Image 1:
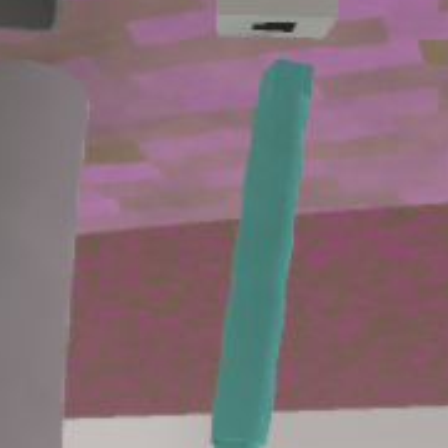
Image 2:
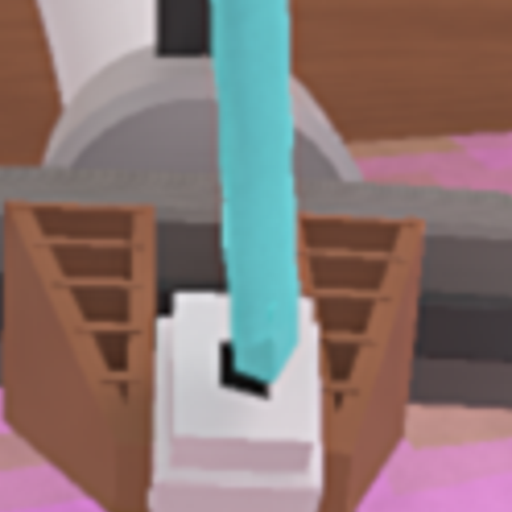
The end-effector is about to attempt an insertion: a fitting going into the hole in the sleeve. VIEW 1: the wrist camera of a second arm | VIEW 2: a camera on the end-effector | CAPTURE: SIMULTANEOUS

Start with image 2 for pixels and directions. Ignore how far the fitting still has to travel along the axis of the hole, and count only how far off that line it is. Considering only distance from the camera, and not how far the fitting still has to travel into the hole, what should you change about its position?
Move it farther from the camera
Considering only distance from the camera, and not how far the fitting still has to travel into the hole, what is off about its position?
It is too close to the camera
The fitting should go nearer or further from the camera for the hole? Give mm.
Further, 2 mm.
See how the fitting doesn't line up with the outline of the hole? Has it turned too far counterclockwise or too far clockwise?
clockwise
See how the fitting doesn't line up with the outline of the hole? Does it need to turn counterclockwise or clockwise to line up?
counterclockwise
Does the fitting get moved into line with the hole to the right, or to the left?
left
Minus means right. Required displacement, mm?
2 mm
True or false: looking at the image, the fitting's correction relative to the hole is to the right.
False
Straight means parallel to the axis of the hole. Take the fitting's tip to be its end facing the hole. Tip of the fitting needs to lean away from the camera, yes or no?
Yes
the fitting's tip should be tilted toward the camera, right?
no
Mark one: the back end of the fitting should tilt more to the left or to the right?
right
